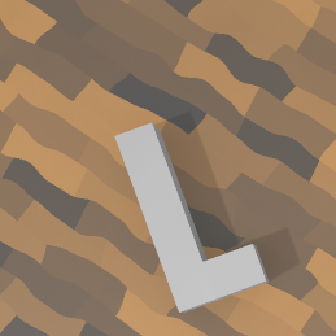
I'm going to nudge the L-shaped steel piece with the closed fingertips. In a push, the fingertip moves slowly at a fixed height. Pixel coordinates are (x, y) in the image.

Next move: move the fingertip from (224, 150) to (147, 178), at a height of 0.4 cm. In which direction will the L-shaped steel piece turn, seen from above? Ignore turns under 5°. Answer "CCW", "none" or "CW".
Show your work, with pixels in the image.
In the image, it goes mostly left.
The center of mass is at (184, 231).
The push's line passes above the center of mass.
Pushing left, above the center of mass, turns it counterclockwise.
Answer: CCW
